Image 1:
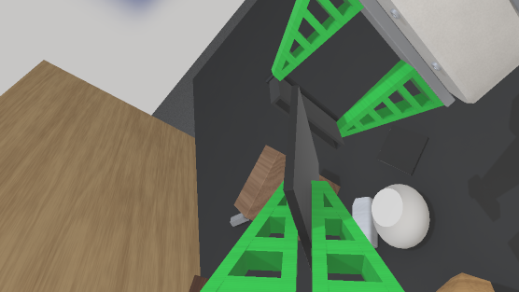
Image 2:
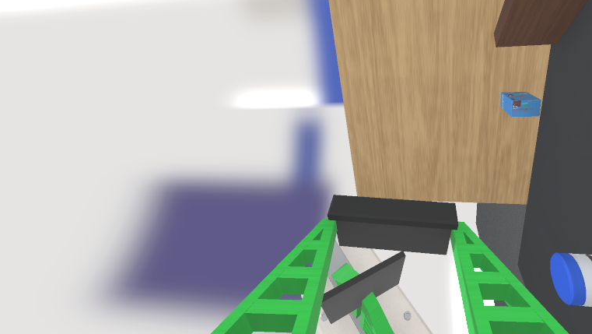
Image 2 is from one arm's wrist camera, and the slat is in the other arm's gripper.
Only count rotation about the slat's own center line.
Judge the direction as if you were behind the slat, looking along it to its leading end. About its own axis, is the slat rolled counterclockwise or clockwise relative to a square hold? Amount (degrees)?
counterclockwise, 12°
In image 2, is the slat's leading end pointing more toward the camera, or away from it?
toward
